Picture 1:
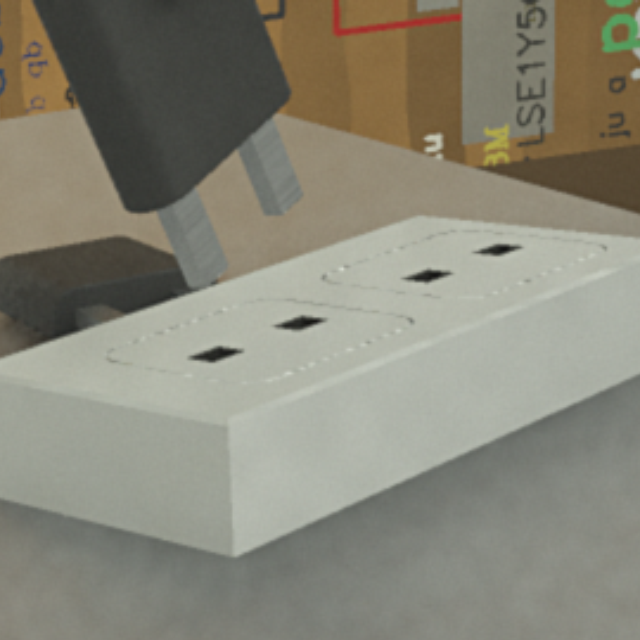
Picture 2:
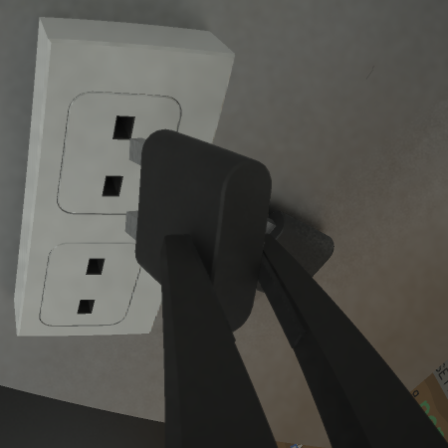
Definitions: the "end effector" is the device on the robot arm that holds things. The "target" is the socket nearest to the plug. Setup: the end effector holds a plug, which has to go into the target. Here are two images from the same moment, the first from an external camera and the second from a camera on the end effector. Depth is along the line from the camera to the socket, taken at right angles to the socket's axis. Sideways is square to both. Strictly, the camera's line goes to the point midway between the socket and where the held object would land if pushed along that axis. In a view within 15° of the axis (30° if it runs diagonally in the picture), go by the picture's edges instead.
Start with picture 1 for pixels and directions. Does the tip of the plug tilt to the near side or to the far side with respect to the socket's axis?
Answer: far side

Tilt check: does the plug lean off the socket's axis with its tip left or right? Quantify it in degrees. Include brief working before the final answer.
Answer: Tip at (248, 242)
30 mm back along its center line: (180, 81)
If it were straight, that would be at (240, 58)
The difference has a component of 60.5 px left
At about 6.27 px/mm, that's 60.5 / 6.27 = 9.6 mm
Its back end leans asin(9.6 / 30) = 19° that way, so its tip points right
Answer: 19° right

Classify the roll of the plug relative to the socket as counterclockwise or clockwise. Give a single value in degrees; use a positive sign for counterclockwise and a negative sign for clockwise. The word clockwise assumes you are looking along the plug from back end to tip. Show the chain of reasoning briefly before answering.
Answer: Across its tip, its midline runs from (199, 289) to (295, 197)
Matched to the socket, that would run from (197, 289) to (296, 197)
So it's rolled about 1° counterclockwise
Answer: 1
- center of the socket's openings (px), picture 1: (258, 338)
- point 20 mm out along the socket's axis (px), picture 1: (254, 221)
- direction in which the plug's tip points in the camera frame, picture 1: [0.43, 0.77, 0.47]
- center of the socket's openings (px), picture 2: (118, 158)
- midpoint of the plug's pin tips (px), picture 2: (133, 185)
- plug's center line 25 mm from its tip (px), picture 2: (172, 209)
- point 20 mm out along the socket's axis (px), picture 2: (133, 194)
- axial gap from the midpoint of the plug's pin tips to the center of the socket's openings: 16.6 mm
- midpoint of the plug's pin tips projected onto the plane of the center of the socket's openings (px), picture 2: (120, 155)
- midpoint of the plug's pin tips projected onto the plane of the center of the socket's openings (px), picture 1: (252, 339)
